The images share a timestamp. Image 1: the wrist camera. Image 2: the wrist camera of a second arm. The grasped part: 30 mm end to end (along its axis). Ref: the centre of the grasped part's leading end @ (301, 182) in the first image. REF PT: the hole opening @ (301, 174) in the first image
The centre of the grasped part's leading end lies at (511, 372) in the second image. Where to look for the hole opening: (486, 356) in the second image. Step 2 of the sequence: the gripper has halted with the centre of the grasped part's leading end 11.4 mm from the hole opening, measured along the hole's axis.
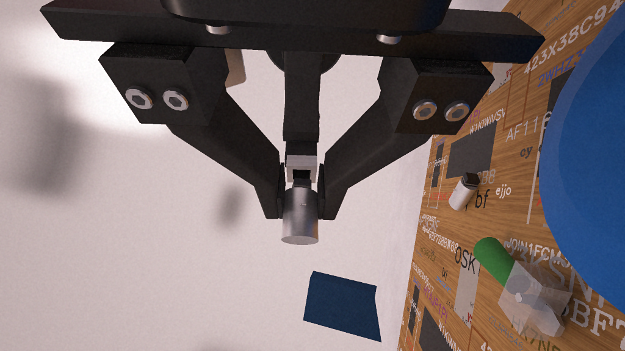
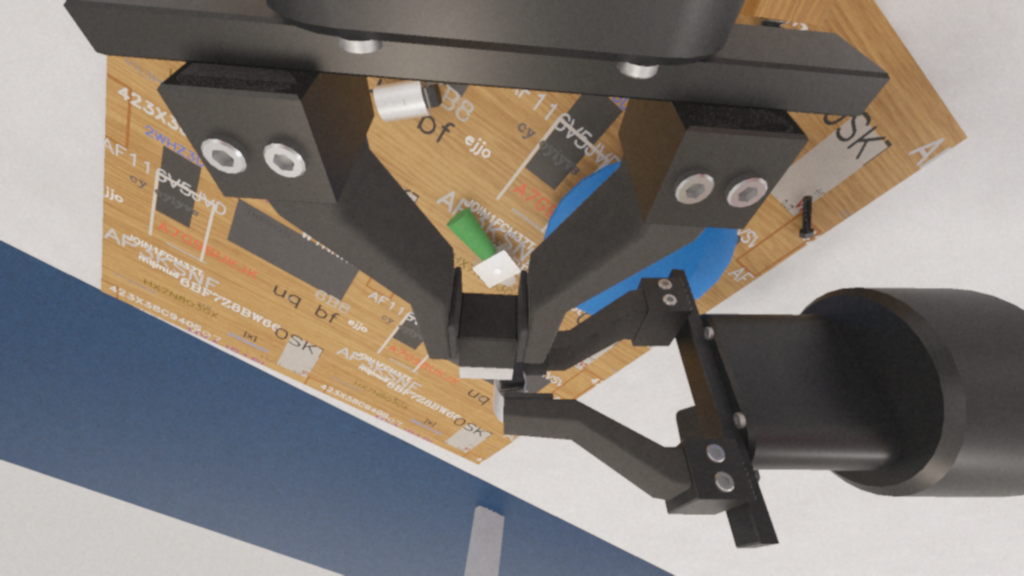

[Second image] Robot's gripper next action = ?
Roll the grasped part 10 degrees anticlockwise, as seen from its back end. Move the grasped part 9 mm to the left and 1 mm toward the viewer. Then guide it straight in.

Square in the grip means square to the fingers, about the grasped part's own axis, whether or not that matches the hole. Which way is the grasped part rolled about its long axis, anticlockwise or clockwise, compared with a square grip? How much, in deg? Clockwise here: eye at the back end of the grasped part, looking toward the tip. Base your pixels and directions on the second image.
clockwise, 10 degrees
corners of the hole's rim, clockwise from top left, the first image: (293, 169), (309, 170), (309, 179), (293, 179)
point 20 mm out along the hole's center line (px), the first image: (300, 206)
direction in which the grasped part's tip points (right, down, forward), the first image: [0.00, -0.84, 0.55]
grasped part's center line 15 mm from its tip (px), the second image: (508, 389)
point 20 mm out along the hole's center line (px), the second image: (485, 382)
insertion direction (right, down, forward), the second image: [0.08, -0.60, -0.79]
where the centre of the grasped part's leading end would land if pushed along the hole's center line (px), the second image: (514, 357)
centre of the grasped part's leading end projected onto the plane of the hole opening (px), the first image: (301, 164)
